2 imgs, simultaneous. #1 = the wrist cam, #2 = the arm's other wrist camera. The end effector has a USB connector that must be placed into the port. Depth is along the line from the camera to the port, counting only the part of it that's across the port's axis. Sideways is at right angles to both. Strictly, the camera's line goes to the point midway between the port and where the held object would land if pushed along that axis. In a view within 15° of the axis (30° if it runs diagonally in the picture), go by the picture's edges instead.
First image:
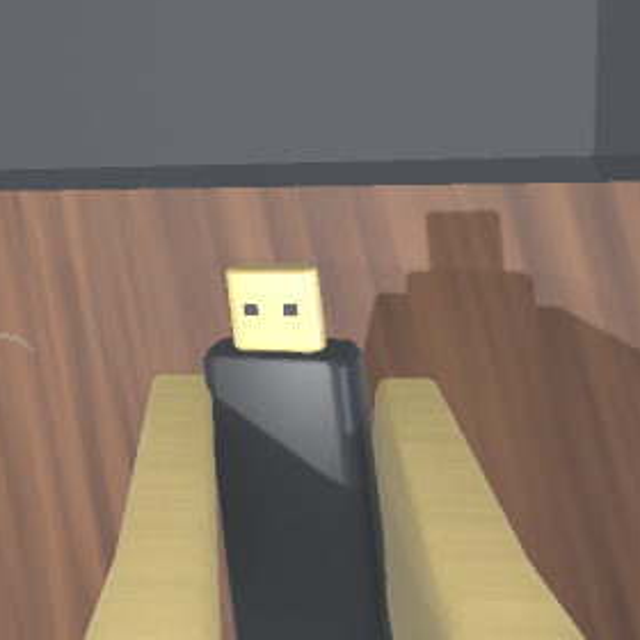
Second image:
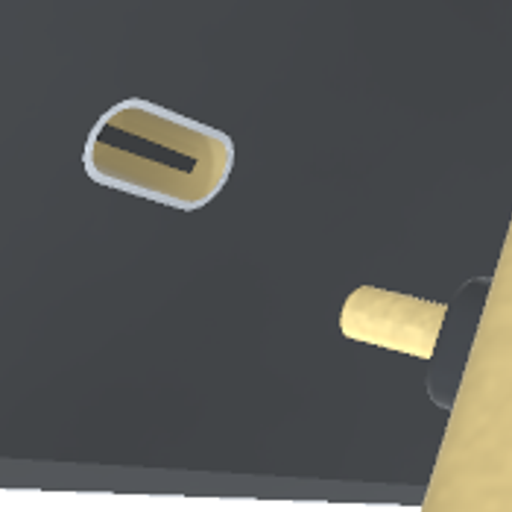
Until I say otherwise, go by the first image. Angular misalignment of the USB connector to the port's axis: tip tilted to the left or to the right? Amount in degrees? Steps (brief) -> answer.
Tip at (270, 267)
30 mm back along its center line: (311, 614)
If it were straight, that would be at (293, 632)
The difference has a component of 17.6 px to the right
At about 11.8 px/mm, that's 17.6 / 11.8 = 1.5 mm
Its tail end leans asin(1.5 / 30) = 3° that way, so its tip points to the left
Answer: 3° left
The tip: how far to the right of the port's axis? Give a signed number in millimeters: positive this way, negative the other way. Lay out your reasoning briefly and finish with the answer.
Tip at (270, 267), port at (401, 171)
Gap along the axis ≈ 7.8 mm
Pushed straight in, it lands at (265, 177)
Its miss has a component of 136.8 px to the left
Scale that way ≈ 11.53 px/mm
Offset = 136.8 / 11.53 = 11.9 mm
Answer: -11.9
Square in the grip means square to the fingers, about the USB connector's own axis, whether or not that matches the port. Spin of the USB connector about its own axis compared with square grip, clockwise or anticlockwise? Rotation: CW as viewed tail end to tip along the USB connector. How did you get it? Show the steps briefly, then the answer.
Across its tip, its midline runs from (227, 267) to (315, 267)
Square in the fingers, that would run from (224, 272) to (317, 262)
So it's rolled about 23° anticlockwise
Answer: anticlockwise
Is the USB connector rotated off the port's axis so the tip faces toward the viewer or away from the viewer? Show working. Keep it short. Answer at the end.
Tip at (270, 267)
30 mm back along its center line: (311, 614)
If it were straight, that would be at (293, 632)
The difference has a component of 16.3 px away from the viewer
At about 5.41 px/mm, that's 16.3 / 5.41 = 3.0 mm
Its tail end leans asin(3.0 / 30) = 6° that way, so its tip points toward the viewer
Answer: toward
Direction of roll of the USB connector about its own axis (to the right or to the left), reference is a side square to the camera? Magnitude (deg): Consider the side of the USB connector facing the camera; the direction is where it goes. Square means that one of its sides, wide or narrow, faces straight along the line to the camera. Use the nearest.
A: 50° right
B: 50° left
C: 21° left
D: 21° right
C
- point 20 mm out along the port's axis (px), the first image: (420, 410)
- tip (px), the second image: (385, 316)
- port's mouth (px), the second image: (163, 156)
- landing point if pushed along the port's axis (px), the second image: (267, 267)
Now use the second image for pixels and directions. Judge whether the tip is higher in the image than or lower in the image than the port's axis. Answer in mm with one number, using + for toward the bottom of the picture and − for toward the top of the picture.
2.9
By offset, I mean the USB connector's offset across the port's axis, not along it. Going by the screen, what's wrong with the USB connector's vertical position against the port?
It's low
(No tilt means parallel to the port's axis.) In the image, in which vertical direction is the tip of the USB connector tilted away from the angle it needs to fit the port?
Down
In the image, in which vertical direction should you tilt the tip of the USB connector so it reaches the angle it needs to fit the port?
Up
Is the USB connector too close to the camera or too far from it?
Too far
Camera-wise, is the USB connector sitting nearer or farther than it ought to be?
farther
